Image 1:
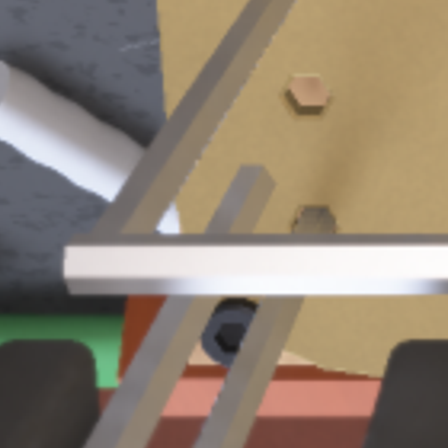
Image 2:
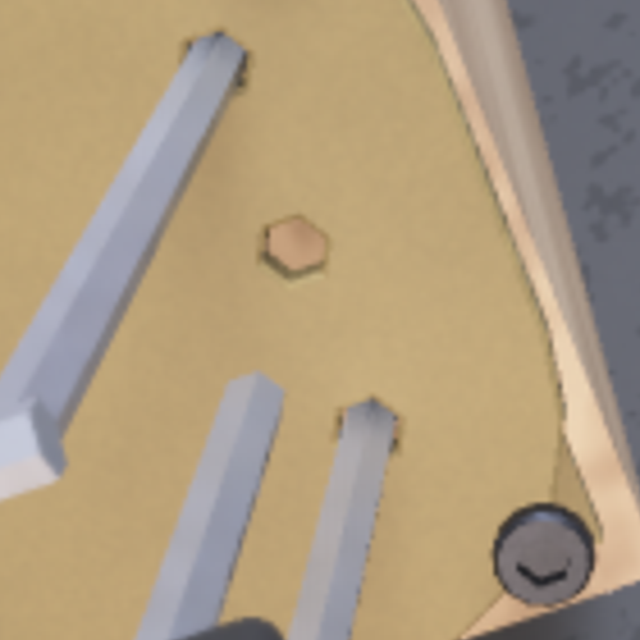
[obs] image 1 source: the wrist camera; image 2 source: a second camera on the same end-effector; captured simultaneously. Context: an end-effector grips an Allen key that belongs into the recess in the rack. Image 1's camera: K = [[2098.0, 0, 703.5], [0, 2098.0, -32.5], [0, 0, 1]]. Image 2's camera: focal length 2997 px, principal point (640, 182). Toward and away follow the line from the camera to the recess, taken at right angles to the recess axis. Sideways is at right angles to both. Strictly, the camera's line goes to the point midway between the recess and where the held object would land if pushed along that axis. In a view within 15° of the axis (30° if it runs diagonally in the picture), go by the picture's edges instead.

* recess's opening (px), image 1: (306, 97)
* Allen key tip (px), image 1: (254, 183)
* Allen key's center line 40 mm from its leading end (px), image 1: (133, 411)
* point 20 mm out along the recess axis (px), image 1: (263, 178)
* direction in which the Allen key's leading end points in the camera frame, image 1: [-0.01, -0.27, 0.96]
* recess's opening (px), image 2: (293, 252)
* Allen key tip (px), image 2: (255, 399)
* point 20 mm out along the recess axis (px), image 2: (255, 357)
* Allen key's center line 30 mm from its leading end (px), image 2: (176, 635)
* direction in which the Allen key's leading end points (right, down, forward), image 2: [0.00, -0.31, 0.95]
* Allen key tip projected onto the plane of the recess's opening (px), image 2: (300, 269)
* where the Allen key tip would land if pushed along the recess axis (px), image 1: (306, 84)

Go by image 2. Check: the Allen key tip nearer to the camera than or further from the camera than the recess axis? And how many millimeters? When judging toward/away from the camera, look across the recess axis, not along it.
further, 1.0 mm

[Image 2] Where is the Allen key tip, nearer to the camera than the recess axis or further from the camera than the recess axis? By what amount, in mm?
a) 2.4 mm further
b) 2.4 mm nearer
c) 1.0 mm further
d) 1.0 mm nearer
c

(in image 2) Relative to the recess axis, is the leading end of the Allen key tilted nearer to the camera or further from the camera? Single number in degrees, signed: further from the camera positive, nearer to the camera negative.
-1.2
